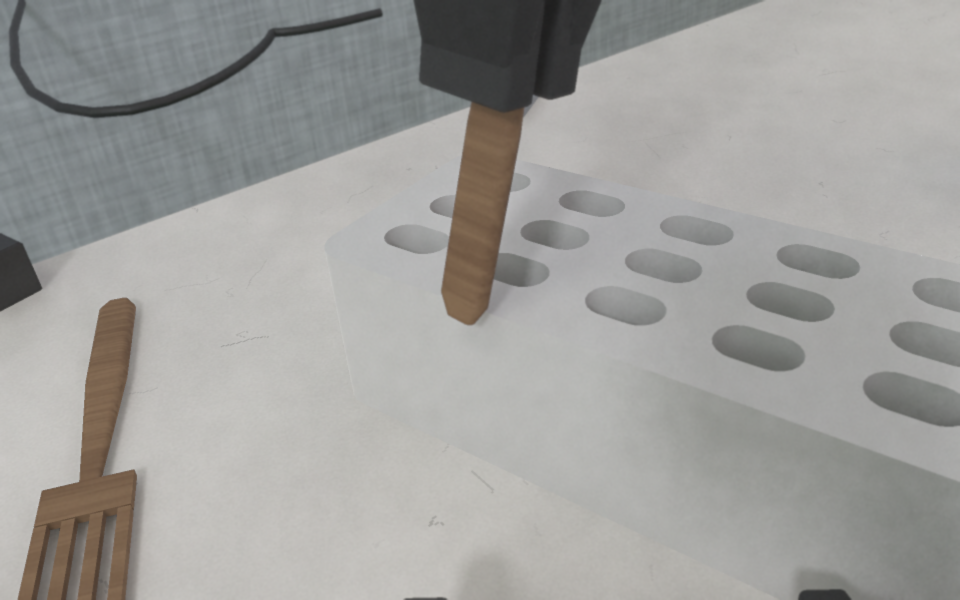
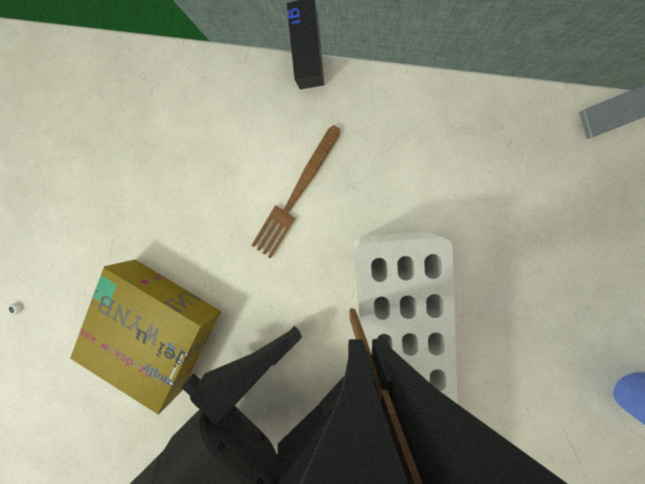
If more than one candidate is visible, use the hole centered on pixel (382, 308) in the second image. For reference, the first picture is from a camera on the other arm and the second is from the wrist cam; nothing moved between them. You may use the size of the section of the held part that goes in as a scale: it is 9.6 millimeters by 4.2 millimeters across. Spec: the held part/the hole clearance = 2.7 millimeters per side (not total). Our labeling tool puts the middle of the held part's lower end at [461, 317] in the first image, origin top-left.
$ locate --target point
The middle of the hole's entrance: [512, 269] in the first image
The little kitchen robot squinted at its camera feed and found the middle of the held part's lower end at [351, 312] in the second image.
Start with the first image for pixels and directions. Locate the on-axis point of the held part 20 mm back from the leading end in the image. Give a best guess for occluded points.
[478, 216]
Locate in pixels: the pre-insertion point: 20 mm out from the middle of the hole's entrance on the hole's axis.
[507, 176]
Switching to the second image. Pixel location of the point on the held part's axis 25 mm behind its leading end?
[359, 335]
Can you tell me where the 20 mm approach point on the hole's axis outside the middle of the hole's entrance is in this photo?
[385, 322]
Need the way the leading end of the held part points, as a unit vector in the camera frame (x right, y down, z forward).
[-0.06, -0.27, 0.96]
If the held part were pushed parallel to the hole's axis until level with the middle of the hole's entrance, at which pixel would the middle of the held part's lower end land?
[351, 311]
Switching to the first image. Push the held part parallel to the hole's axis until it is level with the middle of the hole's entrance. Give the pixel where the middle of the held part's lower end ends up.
[461, 320]
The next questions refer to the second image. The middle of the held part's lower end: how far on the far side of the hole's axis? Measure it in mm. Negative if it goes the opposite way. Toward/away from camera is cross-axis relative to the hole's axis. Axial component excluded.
1.8
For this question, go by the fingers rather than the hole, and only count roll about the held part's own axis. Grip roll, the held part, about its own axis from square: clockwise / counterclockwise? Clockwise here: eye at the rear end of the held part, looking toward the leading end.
counterclockwise
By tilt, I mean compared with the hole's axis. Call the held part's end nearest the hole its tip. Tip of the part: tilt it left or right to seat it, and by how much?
Right by 11°
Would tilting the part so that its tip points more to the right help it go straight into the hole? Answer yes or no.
yes
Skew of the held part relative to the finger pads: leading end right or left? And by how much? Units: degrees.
2° left
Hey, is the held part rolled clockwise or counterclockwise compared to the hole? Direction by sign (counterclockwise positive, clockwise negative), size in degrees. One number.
-1
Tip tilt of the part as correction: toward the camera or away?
As correction, the tip should be tilted 8° away from the camera.
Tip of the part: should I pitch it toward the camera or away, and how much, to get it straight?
Away, 8°
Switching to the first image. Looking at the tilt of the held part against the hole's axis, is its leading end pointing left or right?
left
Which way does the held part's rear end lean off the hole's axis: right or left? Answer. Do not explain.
right
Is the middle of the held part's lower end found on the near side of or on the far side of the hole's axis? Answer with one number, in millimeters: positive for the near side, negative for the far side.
15.8
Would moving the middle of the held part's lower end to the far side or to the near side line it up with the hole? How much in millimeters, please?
15.8 mm to the far side
